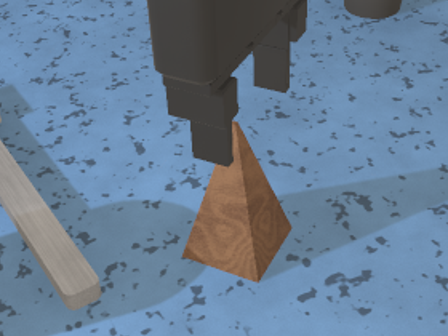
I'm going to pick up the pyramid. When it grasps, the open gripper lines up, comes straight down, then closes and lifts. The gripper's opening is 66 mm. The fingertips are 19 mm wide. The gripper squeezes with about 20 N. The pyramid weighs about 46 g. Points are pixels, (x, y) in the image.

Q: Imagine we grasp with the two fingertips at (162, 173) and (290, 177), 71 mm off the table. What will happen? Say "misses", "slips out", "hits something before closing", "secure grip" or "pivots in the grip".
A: misses
